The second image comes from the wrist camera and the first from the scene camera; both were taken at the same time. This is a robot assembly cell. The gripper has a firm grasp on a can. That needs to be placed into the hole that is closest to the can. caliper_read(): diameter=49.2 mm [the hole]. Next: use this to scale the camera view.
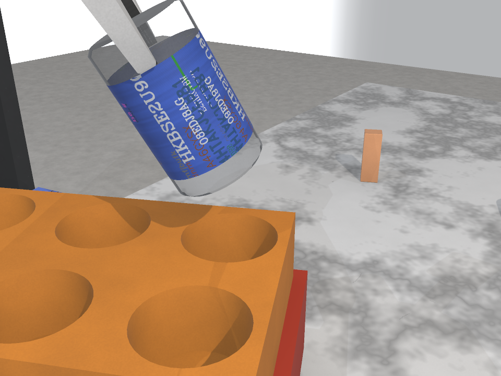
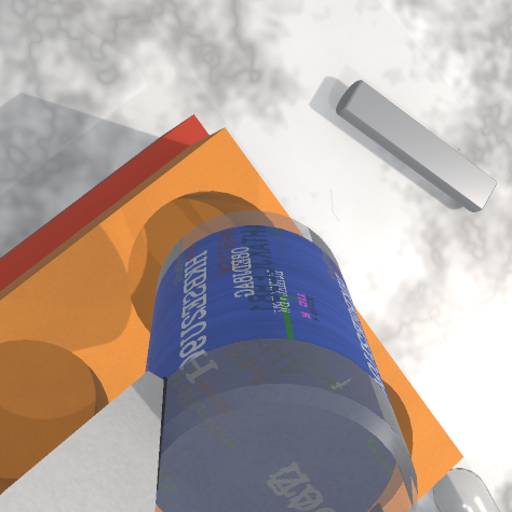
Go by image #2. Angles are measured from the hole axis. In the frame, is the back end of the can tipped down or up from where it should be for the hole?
down
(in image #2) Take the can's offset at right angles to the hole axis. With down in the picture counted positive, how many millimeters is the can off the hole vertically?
3.5 mm
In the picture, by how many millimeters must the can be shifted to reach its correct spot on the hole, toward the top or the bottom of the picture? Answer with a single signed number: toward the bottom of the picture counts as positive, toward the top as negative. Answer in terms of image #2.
-3.5 mm
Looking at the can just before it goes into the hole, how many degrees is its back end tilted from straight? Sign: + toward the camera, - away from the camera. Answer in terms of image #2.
+11°
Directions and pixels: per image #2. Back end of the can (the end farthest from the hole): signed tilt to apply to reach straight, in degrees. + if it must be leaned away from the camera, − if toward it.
11°
